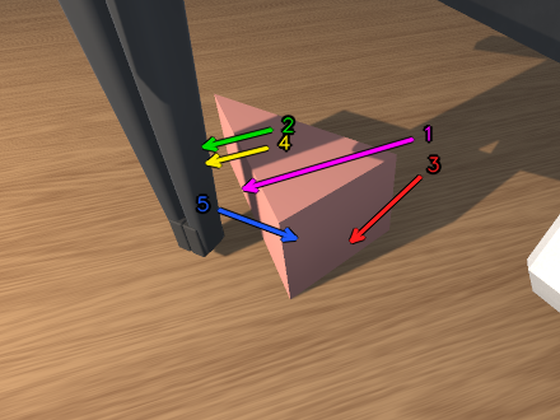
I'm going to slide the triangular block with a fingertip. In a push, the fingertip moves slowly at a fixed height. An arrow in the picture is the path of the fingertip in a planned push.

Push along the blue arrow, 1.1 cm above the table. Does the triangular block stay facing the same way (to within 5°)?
No.
